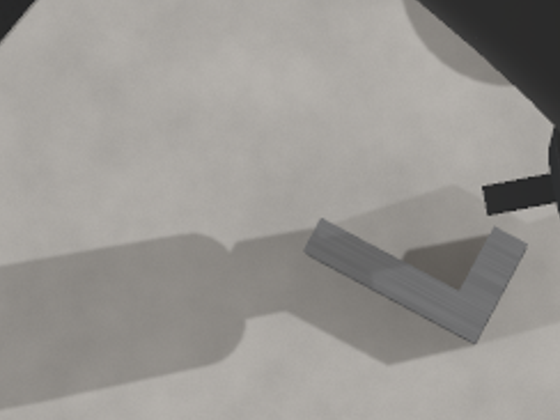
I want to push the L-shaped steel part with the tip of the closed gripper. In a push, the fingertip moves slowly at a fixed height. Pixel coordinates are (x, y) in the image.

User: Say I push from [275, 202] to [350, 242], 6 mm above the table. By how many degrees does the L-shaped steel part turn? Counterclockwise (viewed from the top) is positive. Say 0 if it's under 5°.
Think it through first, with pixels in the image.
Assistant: In the image, it goes mostly right.
The center of mass is at [425, 279].
The push's line passes through the center of mass.
Pushing right, through the center of mass, slides it with almost no turn.
Answer: 0
